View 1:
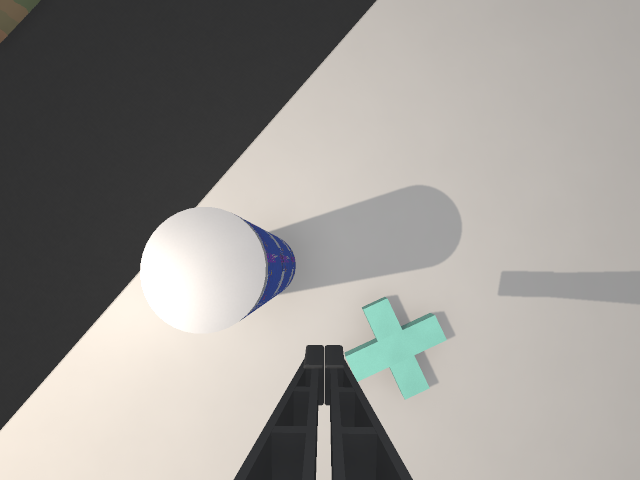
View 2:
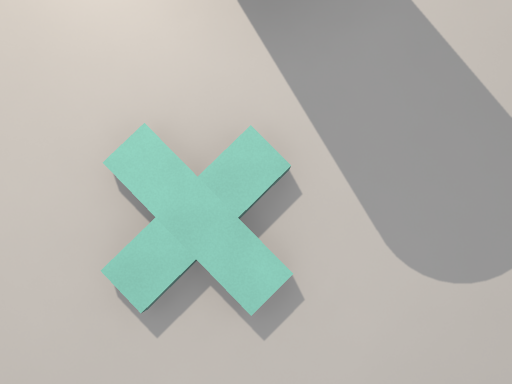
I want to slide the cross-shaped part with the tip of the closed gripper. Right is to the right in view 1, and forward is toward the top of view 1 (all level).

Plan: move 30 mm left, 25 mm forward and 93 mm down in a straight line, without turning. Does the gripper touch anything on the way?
Yes
